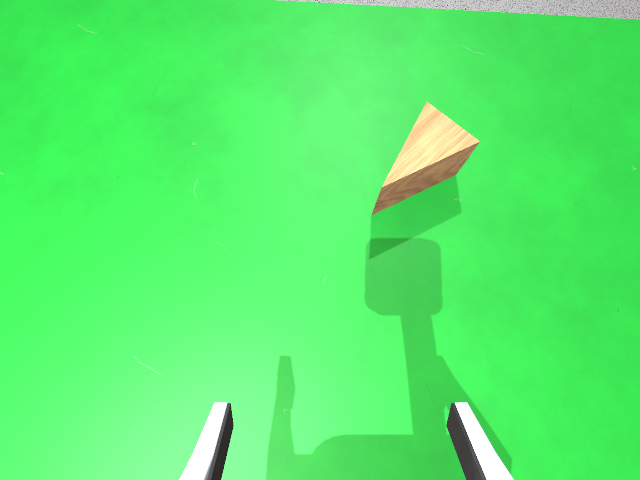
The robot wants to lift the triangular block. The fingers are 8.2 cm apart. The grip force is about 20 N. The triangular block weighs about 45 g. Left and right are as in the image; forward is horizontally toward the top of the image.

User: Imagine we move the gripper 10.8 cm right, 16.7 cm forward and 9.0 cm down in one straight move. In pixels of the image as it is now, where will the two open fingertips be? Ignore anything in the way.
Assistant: (415, 162) and (521, 163)

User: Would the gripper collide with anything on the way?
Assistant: Yes.

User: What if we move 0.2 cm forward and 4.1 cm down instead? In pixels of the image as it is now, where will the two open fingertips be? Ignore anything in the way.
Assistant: (250, 399) and (418, 399)

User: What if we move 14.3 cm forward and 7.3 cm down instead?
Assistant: (271, 177) and (388, 178)
